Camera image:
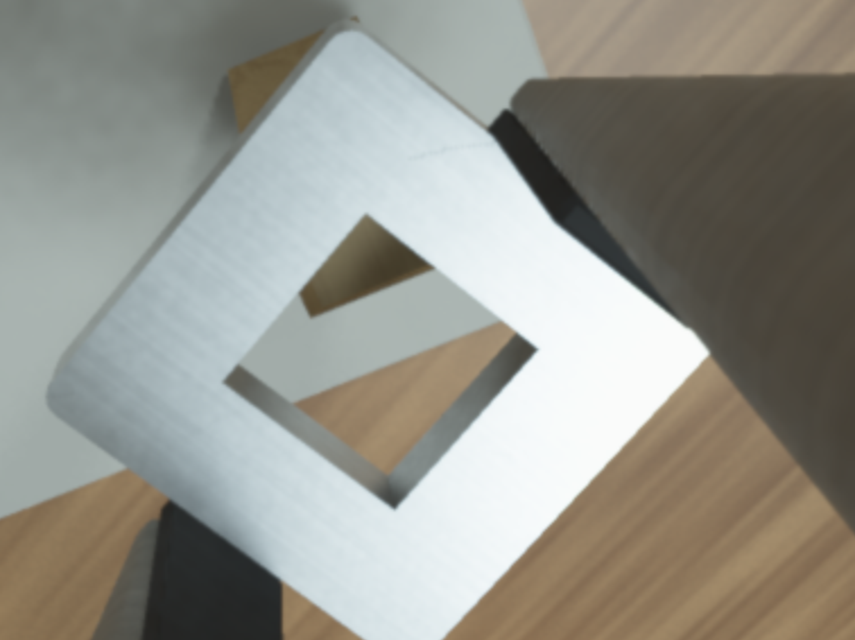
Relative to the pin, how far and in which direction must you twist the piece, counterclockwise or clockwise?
Twist it 29° clockwise.
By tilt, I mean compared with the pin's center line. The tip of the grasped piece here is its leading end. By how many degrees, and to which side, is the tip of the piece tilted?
2° to the right
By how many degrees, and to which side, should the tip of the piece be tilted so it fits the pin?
2° to the left
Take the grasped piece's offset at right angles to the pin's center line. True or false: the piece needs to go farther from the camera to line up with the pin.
False
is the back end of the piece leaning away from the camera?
no
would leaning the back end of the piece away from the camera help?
yes
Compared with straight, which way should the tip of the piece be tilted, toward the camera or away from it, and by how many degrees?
Toward the camera, 11°
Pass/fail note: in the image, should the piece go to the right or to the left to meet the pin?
To the right
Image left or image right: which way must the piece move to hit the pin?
Image right
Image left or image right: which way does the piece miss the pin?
Image left
